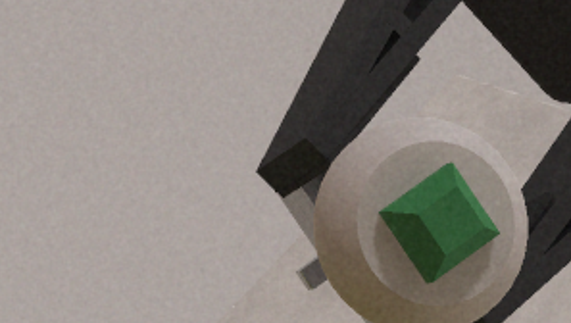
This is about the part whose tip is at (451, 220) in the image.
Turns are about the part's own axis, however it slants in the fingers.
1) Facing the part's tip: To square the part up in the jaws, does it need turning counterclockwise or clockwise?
counterclockwise
